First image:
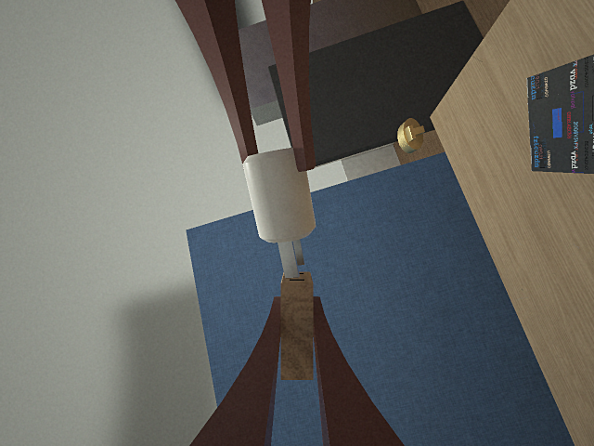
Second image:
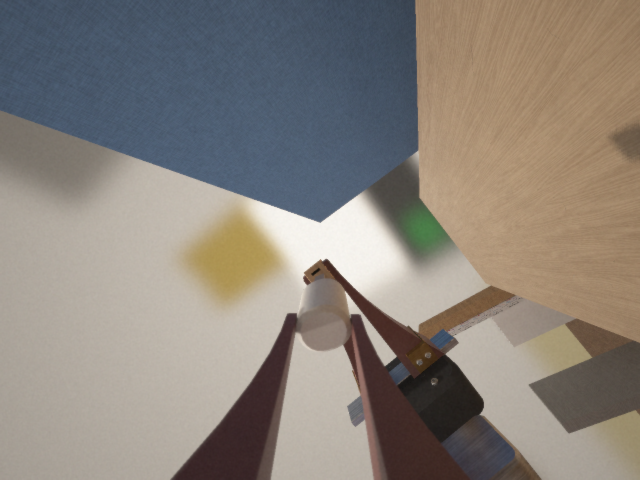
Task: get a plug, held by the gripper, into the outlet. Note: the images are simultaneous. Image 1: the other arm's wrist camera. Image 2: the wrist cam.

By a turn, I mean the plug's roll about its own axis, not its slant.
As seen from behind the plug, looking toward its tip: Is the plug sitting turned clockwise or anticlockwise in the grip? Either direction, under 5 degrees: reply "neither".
anticlockwise

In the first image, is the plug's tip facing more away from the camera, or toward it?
away
